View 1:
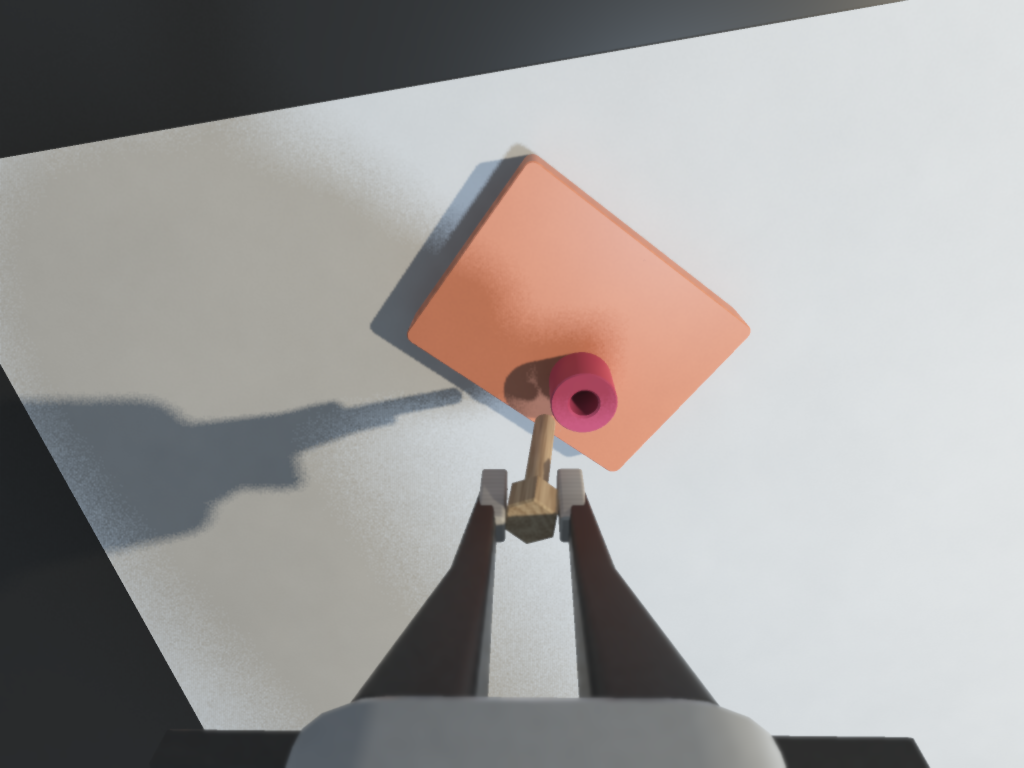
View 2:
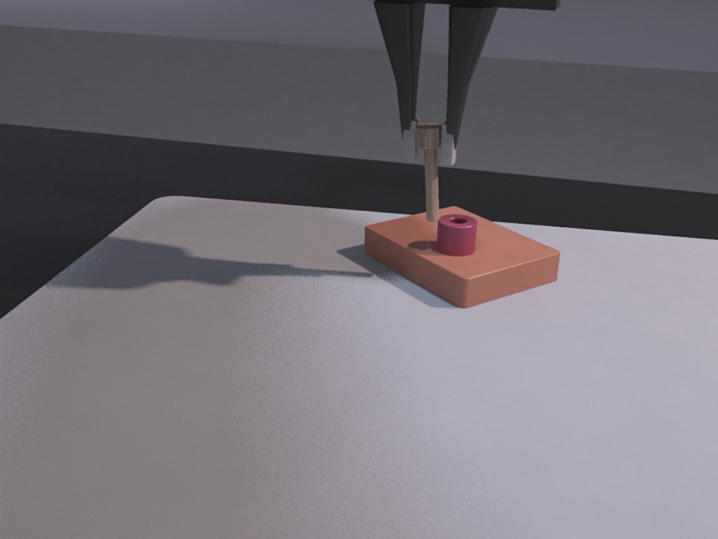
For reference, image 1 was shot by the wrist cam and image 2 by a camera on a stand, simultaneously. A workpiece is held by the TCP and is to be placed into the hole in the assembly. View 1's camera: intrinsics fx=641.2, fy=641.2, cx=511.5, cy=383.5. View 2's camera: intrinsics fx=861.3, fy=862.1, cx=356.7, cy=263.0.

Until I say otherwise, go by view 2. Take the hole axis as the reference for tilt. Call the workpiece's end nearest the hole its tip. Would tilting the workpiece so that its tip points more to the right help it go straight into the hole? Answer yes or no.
no
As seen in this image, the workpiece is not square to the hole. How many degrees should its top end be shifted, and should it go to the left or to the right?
5 degrees, to the right
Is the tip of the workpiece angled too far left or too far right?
Too far right
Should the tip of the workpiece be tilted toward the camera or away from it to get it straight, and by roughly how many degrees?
Away from the camera, 2°
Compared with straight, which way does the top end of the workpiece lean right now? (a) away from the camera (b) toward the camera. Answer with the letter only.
a
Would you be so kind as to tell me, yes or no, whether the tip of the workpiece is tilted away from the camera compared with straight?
No
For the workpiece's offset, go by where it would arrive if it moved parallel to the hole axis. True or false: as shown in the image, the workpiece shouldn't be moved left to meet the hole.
True
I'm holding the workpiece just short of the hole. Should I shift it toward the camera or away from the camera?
I should shift it away from the camera.
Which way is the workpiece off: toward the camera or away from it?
Toward the camera, 3 mm.
